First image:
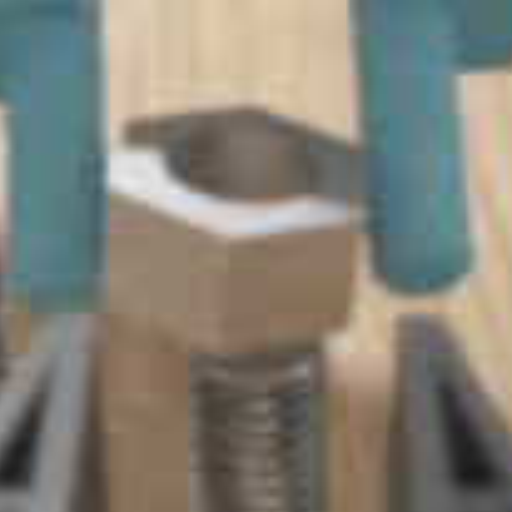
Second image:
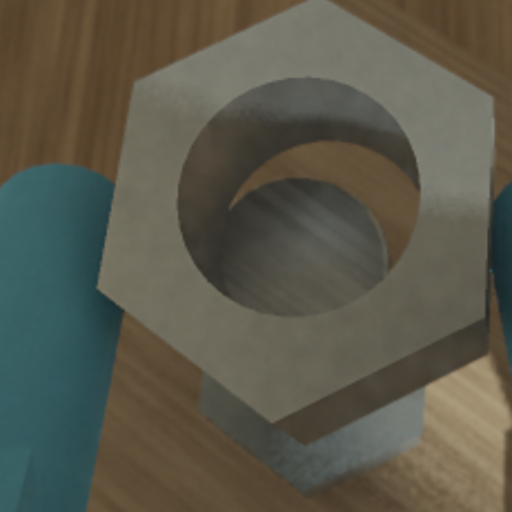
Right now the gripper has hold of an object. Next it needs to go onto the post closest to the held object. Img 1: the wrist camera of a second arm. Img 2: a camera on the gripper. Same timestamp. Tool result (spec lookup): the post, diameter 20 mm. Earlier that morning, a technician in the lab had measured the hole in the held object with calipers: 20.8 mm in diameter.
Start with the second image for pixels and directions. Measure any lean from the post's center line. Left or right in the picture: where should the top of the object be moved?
Right
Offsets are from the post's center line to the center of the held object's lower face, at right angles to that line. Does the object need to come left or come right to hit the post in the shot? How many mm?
Left, 3.2 mm
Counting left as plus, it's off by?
-3.2 mm
